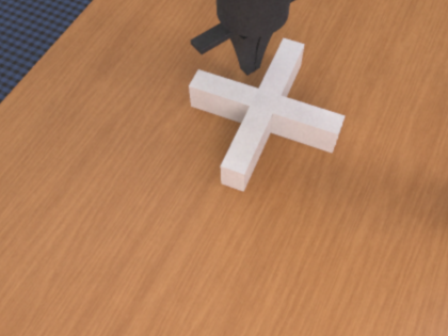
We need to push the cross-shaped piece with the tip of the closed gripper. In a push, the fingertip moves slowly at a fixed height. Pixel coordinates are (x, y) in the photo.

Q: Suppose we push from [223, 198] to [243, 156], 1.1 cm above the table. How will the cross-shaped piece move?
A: It slides along with almost no turn.
